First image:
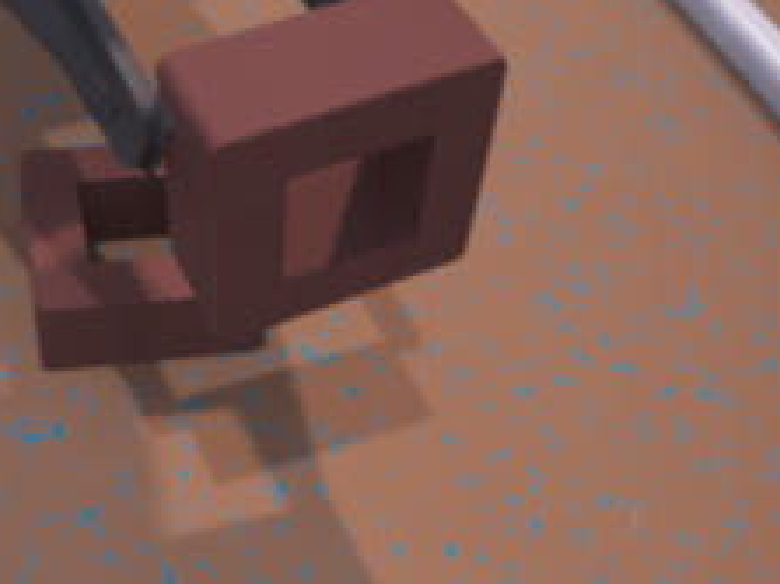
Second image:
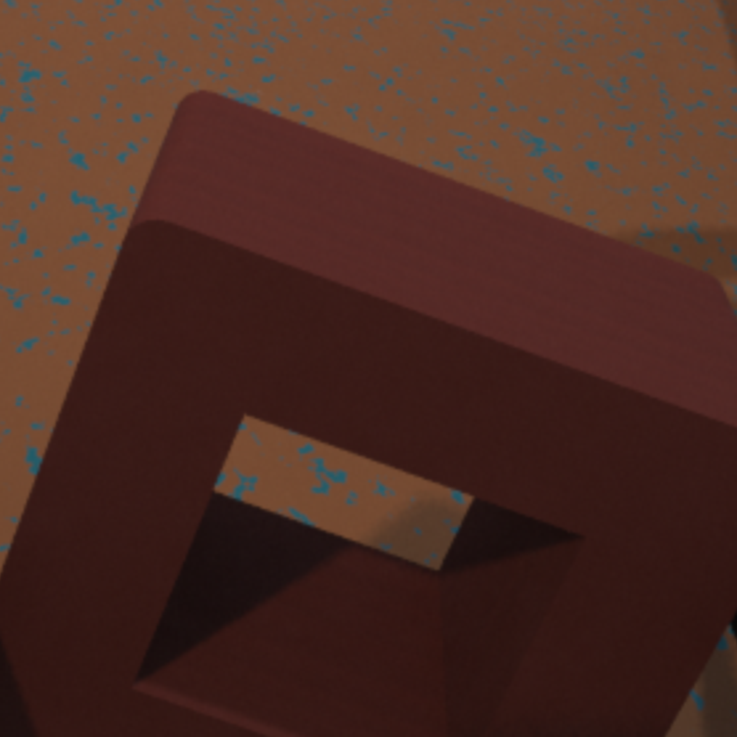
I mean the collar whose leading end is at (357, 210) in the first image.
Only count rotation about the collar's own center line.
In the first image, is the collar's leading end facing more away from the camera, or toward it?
toward
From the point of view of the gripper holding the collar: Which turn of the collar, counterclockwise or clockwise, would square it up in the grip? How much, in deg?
21° counterclockwise
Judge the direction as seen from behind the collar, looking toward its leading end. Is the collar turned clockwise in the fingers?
yes
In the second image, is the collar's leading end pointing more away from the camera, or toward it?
away
